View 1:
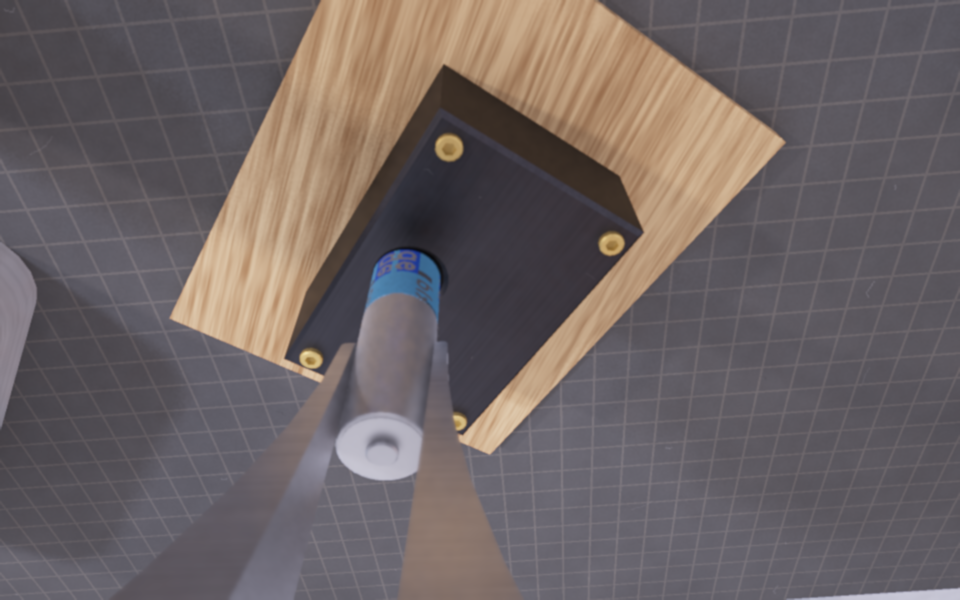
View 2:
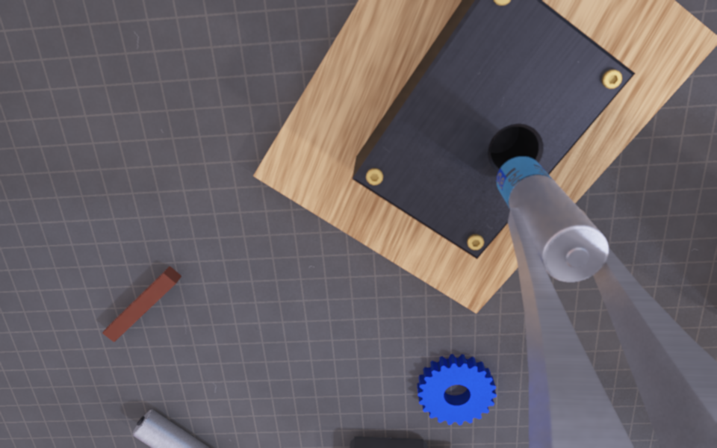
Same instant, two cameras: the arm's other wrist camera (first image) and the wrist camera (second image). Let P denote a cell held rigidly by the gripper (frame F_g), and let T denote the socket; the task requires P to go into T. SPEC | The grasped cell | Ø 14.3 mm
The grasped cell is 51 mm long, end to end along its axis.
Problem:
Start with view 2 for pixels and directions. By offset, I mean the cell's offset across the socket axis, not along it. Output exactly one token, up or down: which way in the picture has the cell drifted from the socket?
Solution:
down
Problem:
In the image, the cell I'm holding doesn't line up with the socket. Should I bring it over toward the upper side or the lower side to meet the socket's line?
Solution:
upper
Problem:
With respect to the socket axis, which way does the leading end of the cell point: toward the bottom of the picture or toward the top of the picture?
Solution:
up
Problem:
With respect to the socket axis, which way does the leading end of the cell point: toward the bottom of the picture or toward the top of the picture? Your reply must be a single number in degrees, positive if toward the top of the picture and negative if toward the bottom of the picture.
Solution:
3
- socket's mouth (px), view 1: (410, 279)
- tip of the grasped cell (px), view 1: (406, 278)
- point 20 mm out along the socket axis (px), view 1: (404, 333)
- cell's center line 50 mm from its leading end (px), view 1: (382, 449)
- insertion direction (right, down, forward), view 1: [-0.02, -0.58, 0.81]
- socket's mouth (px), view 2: (515, 150)
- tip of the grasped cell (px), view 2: (519, 178)
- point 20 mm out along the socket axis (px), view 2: (532, 168)
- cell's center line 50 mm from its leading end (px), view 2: (575, 255)
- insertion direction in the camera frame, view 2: [0.04, -0.38, 0.92]
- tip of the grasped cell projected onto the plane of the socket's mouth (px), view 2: (512, 169)
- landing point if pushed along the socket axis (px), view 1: (409, 255)
